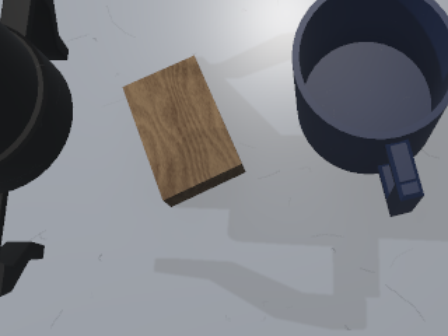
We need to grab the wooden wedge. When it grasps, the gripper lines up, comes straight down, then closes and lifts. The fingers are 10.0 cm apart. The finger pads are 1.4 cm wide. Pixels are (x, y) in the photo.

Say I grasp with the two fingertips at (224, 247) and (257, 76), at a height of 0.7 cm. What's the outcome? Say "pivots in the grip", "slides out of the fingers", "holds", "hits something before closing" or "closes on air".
slides out of the fingers
